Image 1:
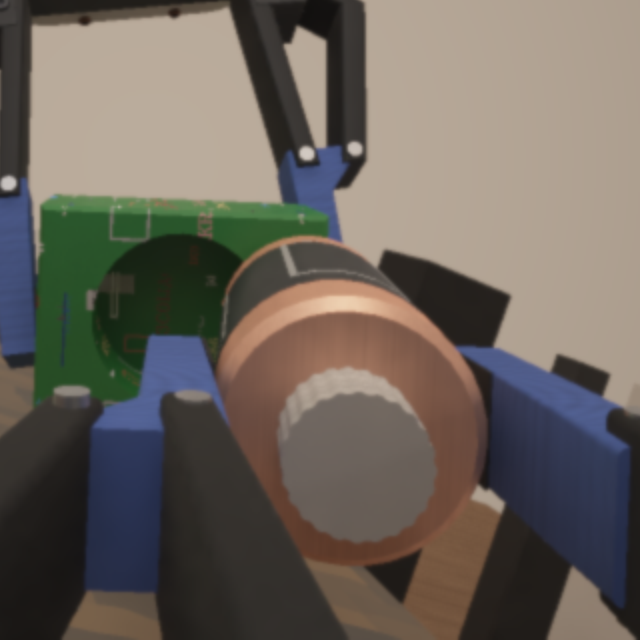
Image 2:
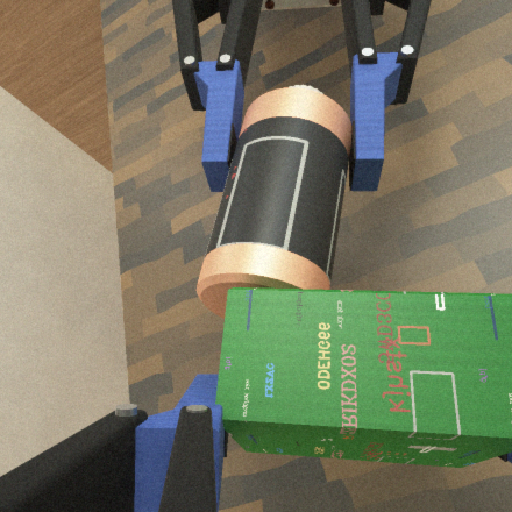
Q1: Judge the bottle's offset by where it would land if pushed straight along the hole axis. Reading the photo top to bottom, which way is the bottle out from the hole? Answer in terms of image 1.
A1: Toward the top

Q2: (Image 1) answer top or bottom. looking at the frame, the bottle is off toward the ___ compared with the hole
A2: top

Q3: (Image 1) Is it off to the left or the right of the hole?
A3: right

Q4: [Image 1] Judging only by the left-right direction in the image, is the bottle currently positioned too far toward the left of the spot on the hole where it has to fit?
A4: No

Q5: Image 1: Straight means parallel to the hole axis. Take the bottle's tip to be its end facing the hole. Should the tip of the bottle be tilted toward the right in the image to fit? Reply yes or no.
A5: no
